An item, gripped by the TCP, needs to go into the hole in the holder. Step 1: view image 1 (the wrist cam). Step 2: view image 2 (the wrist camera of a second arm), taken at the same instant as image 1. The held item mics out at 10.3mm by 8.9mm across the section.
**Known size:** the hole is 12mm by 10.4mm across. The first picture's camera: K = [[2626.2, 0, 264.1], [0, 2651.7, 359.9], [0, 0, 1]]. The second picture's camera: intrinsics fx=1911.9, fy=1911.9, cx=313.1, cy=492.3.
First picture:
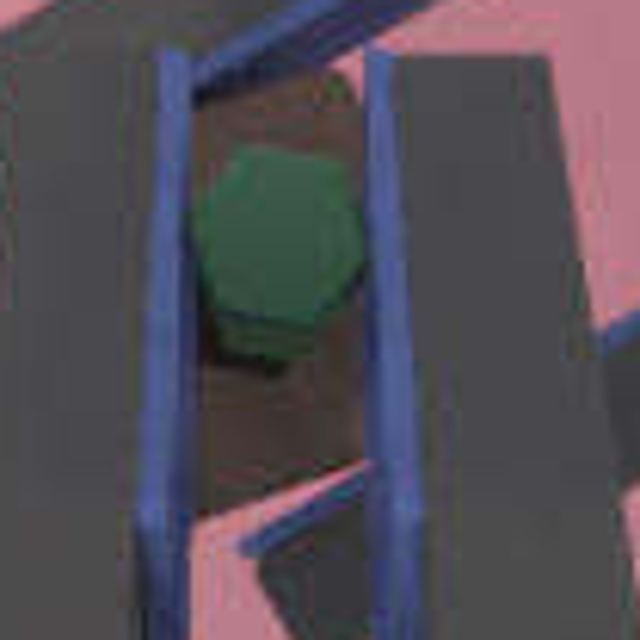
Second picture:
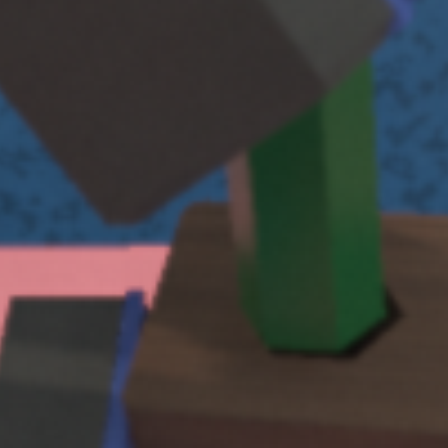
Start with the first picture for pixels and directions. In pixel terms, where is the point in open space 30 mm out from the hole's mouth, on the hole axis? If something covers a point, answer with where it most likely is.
(286, 222)
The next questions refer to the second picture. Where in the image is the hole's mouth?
(322, 309)
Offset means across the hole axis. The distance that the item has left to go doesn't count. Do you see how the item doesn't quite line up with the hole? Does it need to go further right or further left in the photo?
It needs to go further right.
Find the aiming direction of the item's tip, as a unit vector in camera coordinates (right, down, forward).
[0.06, 0.76, 0.64]
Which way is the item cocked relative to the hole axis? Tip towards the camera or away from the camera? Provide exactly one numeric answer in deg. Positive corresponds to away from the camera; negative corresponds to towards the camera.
-6
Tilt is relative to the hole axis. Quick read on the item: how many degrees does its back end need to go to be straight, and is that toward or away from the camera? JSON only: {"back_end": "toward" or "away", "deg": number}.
{"back_end": "toward", "deg": 6}
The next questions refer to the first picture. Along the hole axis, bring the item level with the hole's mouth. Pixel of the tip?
(274, 290)
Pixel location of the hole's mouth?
(246, 294)
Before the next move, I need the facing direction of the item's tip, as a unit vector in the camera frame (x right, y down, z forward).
[0.00, 0.04, 1.00]
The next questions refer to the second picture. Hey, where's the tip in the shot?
(312, 316)
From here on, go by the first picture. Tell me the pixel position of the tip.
(275, 289)
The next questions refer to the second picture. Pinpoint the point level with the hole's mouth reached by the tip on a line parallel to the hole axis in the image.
(313, 326)
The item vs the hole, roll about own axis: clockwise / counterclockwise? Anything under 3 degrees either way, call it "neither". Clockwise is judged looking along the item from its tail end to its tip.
neither
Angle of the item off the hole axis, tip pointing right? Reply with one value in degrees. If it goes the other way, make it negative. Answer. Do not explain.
+1
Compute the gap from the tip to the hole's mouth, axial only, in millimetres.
0.9
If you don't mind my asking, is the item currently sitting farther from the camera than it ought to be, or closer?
closer
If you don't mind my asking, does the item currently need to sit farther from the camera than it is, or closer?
farther
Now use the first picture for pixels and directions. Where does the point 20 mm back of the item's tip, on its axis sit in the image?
(277, 265)
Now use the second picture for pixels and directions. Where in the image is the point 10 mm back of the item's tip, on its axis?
(303, 195)
